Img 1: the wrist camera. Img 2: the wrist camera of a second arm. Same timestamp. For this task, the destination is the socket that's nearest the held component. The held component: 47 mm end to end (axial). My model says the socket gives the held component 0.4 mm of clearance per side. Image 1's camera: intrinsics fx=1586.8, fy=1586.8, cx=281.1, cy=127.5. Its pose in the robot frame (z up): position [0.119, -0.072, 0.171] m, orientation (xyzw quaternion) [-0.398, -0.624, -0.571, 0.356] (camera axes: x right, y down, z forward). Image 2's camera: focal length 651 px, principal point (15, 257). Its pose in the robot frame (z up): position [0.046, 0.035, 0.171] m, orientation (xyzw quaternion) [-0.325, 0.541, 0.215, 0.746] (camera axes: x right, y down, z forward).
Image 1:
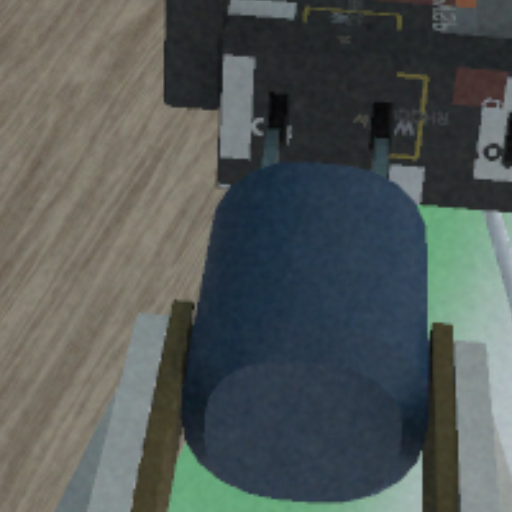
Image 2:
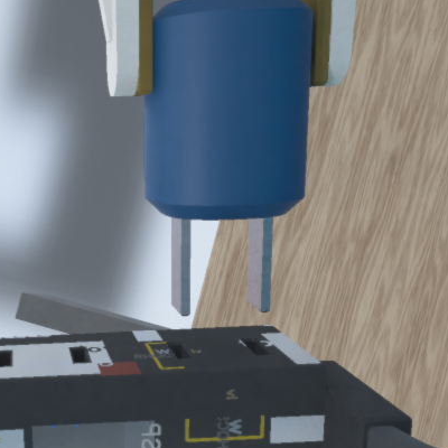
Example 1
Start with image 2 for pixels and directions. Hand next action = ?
It's lined up and straight, so slide it straight in.

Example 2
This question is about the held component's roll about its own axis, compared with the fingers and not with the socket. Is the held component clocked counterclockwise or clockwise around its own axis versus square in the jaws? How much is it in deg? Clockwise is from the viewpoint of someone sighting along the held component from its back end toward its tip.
0°

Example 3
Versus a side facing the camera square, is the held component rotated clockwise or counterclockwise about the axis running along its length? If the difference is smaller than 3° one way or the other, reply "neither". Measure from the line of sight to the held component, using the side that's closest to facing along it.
counterclockwise

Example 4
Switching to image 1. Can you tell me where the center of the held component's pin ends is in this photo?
(325, 154)

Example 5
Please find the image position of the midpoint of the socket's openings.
(328, 123)

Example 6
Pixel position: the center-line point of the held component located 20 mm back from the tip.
(317, 256)

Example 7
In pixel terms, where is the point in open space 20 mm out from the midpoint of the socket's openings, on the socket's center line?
(320, 220)

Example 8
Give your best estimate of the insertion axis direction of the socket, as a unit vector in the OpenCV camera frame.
[0.07, -0.54, 0.84]

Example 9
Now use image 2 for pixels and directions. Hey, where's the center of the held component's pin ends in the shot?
(219, 309)

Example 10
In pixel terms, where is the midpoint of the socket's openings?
(218, 348)

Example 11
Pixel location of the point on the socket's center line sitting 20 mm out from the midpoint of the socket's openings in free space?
(220, 229)

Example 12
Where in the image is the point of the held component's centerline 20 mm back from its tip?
(221, 187)

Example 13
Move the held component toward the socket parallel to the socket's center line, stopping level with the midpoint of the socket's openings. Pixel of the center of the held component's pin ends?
(218, 348)

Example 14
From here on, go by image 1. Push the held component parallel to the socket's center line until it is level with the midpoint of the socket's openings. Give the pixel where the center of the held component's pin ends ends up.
(328, 123)
